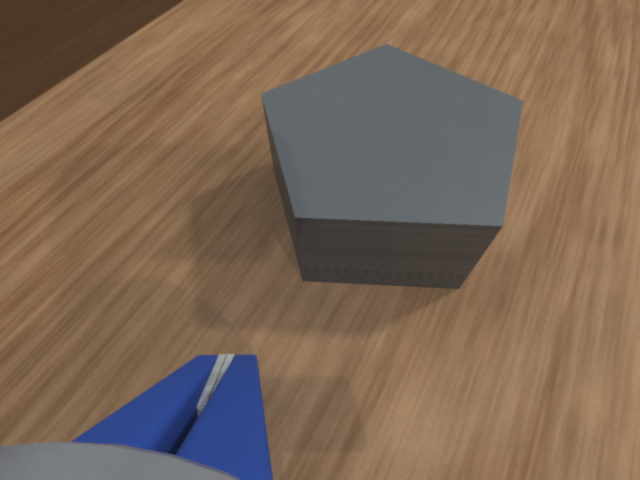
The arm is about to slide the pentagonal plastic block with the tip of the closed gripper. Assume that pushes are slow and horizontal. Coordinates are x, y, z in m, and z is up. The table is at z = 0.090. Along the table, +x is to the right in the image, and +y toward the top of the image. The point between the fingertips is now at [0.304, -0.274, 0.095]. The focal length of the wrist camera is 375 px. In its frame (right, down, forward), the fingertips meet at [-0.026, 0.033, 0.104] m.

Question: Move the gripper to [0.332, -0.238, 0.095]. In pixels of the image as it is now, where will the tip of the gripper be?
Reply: [327, 249]

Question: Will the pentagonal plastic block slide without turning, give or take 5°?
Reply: Yes

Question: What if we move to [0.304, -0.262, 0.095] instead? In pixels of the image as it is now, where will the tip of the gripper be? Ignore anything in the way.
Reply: [232, 321]
